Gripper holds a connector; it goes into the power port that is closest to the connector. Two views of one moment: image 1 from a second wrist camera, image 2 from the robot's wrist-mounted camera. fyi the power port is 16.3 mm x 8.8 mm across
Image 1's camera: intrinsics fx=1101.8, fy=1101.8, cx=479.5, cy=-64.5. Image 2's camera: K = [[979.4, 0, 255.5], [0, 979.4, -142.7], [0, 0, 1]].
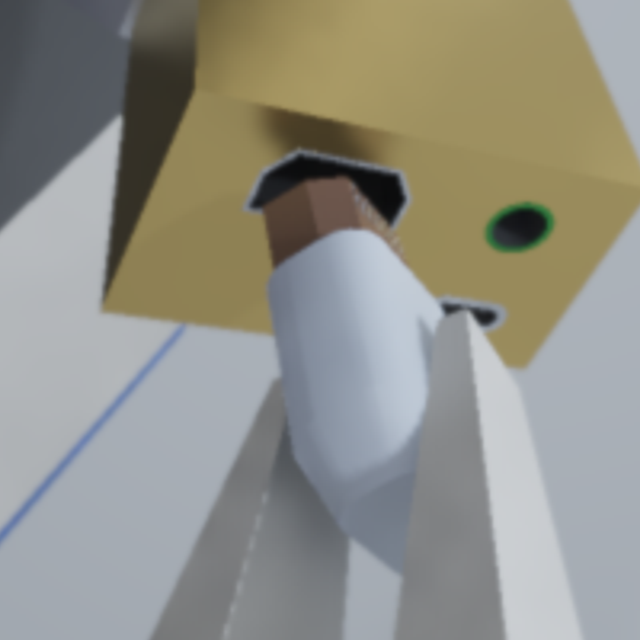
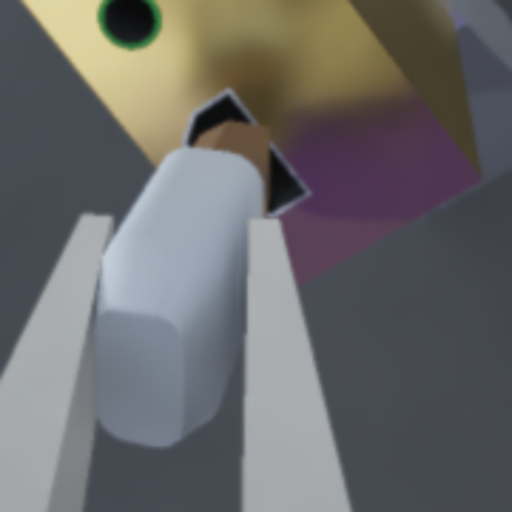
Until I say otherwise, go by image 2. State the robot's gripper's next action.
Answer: Swing the connector's tail end 6° right, pivoting on its leading end. Roll it 38° counterclockwise, as seen from its tail end. Then push it straight in.
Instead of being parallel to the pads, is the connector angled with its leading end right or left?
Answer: right
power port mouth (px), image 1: (334, 192)
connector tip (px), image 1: (338, 228)
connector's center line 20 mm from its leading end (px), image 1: (379, 387)
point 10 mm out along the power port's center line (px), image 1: (342, 265)
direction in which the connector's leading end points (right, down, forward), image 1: [-0.29, -0.49, 0.83]
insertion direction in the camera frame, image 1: [-0.19, -0.54, 0.82]
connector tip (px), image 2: (234, 181)
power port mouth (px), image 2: (240, 160)
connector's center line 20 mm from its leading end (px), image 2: (184, 284)
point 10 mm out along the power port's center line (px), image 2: (227, 205)
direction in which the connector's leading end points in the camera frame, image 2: [0.23, -0.21, 0.95]
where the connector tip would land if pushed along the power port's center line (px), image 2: (240, 160)
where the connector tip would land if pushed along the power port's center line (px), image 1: (334, 193)
